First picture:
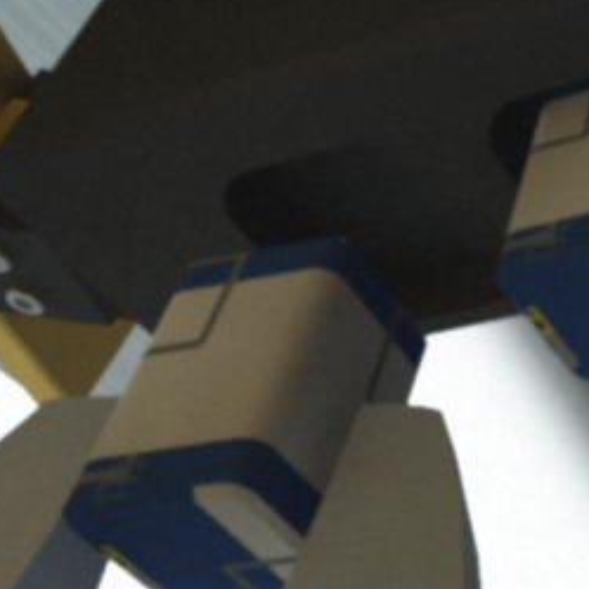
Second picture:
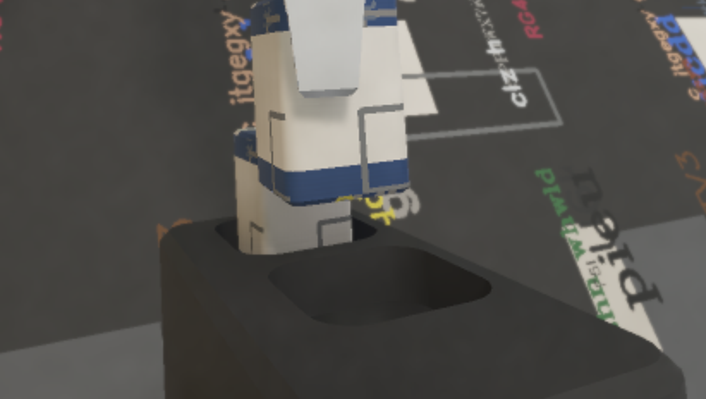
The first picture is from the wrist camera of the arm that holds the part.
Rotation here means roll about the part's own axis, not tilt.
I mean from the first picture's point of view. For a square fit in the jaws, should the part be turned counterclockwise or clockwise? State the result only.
clockwise
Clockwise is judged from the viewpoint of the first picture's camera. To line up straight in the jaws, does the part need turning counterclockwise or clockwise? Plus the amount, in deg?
clockwise, 17 deg
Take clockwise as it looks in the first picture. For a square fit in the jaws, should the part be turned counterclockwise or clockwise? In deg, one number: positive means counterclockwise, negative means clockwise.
-17
